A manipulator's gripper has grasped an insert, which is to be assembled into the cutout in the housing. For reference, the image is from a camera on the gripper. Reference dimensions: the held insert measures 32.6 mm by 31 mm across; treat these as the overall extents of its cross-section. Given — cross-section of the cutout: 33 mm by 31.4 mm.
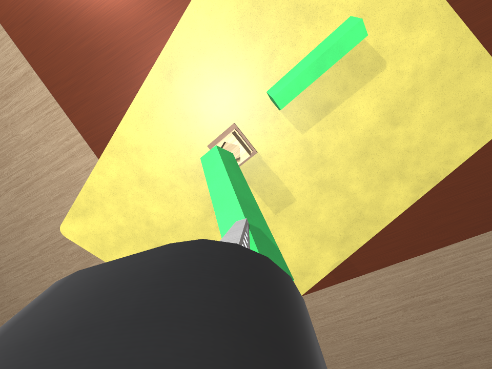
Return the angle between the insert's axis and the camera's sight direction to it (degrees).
36°
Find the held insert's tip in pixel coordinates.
(217, 160)
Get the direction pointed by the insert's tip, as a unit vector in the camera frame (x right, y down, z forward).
[-0.31, -0.64, 0.70]
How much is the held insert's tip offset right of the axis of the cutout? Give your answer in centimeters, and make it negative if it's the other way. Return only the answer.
-0.4
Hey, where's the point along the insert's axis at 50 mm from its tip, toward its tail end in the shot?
(229, 193)
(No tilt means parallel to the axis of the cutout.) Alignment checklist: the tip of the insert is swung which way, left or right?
left
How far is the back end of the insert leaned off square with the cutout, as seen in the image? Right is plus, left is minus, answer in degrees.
20°
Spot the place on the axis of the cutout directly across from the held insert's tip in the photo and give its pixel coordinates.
(221, 165)
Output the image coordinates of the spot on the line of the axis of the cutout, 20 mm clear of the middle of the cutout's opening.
(227, 156)
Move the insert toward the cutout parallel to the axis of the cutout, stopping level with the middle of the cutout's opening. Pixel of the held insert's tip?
(226, 150)
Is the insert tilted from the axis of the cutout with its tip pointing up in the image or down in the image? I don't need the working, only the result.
Up
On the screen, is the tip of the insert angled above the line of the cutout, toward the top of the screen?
Yes
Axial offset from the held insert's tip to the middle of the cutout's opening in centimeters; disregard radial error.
Unclear from nearly end-on: probably 6 to 8.9 cm. A look from the side would help.
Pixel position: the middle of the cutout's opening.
(229, 154)
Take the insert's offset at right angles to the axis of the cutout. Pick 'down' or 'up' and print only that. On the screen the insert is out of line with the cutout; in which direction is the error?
up
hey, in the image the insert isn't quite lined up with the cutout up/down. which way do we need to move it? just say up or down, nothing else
down
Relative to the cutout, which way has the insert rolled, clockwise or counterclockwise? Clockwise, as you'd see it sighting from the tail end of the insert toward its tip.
Clockwise
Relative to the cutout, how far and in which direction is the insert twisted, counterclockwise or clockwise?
It's twisted 19° clockwise.
